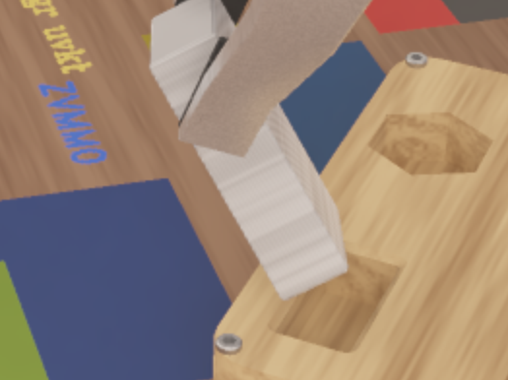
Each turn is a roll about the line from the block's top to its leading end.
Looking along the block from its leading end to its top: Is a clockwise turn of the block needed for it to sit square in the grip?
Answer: No
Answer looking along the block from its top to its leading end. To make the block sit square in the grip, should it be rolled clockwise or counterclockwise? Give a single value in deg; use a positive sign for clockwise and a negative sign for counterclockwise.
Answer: +9
